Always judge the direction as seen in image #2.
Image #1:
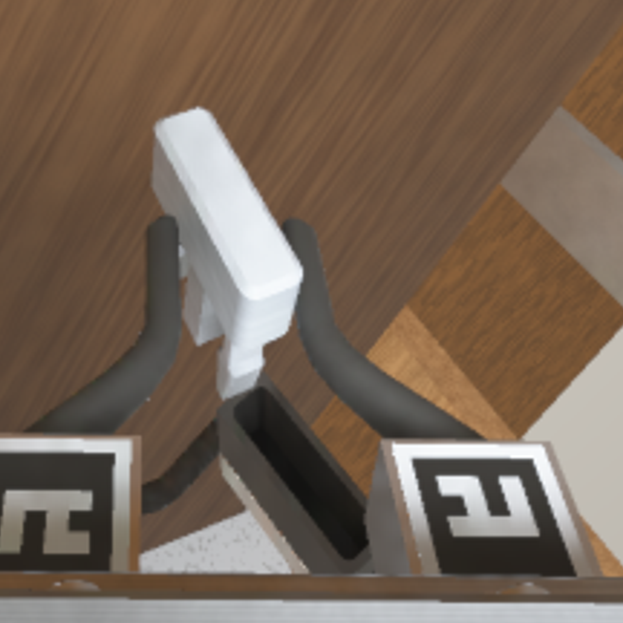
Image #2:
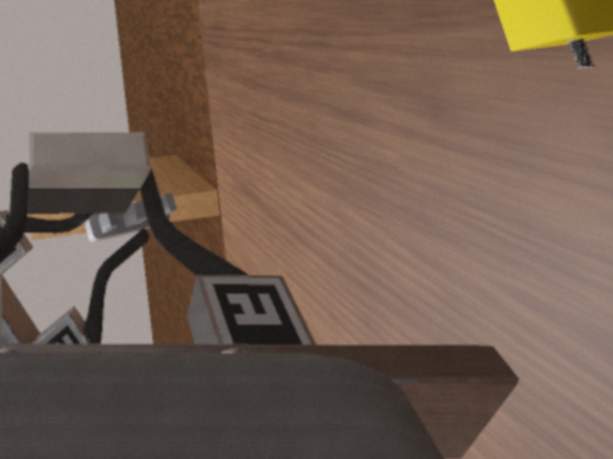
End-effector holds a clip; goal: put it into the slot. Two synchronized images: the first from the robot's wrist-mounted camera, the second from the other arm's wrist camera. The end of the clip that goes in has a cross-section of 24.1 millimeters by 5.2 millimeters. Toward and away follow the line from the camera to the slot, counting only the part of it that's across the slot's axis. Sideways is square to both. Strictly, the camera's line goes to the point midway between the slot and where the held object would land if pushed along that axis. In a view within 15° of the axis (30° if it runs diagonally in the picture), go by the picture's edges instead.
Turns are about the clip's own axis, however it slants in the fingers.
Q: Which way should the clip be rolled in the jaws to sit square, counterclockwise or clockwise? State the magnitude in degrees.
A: counterclockwise, 24°

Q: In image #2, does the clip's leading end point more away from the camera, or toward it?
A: toward
